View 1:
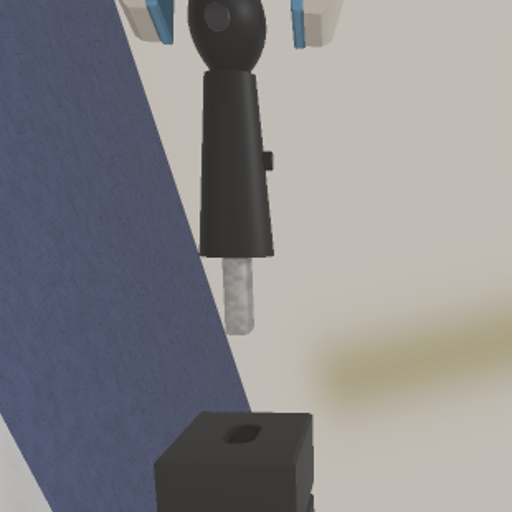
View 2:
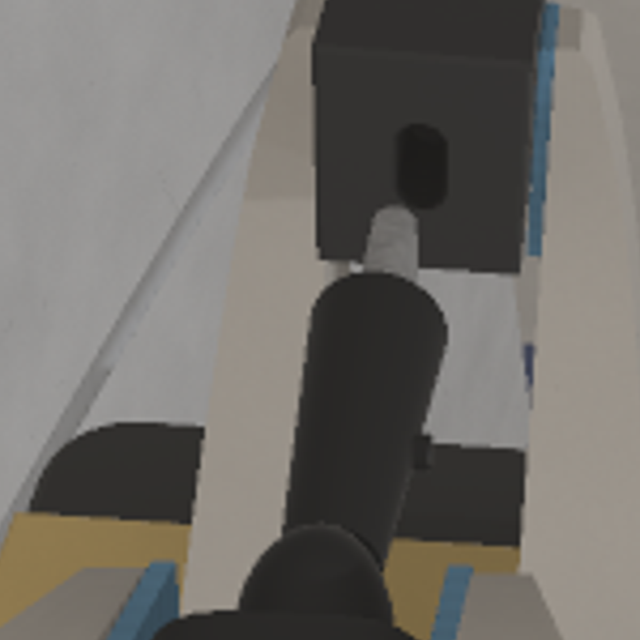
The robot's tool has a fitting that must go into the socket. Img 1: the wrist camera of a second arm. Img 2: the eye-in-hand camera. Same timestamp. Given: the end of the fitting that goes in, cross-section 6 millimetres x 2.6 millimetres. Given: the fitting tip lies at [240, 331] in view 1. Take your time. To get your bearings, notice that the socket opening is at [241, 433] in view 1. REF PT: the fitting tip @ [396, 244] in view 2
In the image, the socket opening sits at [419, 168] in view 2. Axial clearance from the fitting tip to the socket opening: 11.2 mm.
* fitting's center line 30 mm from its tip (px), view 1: [228, 32]
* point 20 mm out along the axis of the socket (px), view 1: [234, 250]
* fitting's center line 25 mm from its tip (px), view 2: [334, 549]
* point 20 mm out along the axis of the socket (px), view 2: [380, 367]
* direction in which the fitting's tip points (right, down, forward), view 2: [0.01, -0.59, 0.81]
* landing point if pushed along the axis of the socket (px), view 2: [417, 141]
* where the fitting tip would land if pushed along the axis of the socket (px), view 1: [244, 427]
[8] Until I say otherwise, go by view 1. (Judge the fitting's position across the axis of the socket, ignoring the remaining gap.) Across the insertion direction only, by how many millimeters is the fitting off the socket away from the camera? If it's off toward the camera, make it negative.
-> +2 mm
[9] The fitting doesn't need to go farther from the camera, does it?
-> No, it doesn't.
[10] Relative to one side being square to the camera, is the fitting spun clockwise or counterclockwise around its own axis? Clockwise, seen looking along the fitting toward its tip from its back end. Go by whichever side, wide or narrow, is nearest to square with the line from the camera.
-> clockwise
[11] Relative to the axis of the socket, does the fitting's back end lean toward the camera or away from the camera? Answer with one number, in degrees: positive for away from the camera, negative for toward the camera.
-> 0
